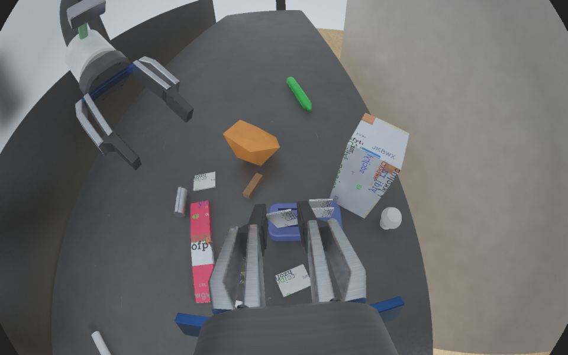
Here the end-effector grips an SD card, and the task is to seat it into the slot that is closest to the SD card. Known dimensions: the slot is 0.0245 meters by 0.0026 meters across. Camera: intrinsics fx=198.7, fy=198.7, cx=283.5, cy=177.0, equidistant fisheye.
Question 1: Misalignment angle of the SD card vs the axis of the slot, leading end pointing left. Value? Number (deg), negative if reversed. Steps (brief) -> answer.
Leading end at x=288, y=225
30 mm back along its center line: x=278, y=213
If it were straight, that would be at x=288, y=212
The difference has a component of 10.1 px left
At about 1.14 px/mm, that's 10.1 / 1.14 = 8.9 mm
Its back end leans asin(8.9 / 30) = 17° that way, so its leading end points right
Final answer: -17
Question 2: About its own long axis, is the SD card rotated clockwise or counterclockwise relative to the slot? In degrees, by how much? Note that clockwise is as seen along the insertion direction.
Counterclockwise, 4 degrees
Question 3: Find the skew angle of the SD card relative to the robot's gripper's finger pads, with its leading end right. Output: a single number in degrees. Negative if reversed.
+17
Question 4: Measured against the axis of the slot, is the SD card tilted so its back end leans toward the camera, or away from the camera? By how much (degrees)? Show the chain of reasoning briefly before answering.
Leading end at x=288, y=225
30 mm back along its center line: x=278, y=213
If it were straight, that would be at x=288, y=212
The difference has a component of 0.0 px toward the camera
At about 1.03 px/mm, that's 0.0 / 1.03 = 0.0 mm
Its back end leans asin(0.0 / 30) = 0° that way
Final answer: 0 degrees
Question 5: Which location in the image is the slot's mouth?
x=289, y=225
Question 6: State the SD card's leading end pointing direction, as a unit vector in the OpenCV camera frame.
[0.32, 0.54, 0.78]
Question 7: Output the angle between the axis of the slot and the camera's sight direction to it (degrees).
21 degrees
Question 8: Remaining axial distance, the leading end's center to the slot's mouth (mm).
Unclear at this size: probably 0 to 16 mm. A closer look would settle it.
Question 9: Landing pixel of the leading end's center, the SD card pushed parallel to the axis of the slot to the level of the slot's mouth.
x=288, y=226
